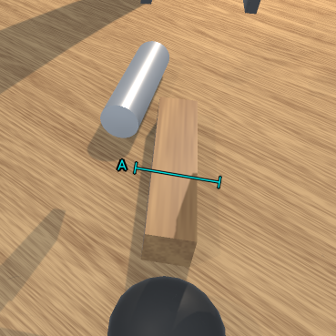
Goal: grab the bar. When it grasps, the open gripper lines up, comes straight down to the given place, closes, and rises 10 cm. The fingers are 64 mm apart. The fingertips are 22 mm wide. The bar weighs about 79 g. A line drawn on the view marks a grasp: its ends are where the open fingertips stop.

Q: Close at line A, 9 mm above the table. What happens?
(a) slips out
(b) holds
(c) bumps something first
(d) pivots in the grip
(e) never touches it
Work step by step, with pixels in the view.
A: Open fingertips: (135, 167) and (219, 182)
Way in: clear.
The fingers overlap it by 19 mm from their tips.
Width at the pads: 32 mm
Once gripped, the pads press on it head-on.
Weight: about 79 g
Center of mass: (172, 170), 1 mm horizontally from the middle of where it's gripped
The pads can hold that.
Answer: b
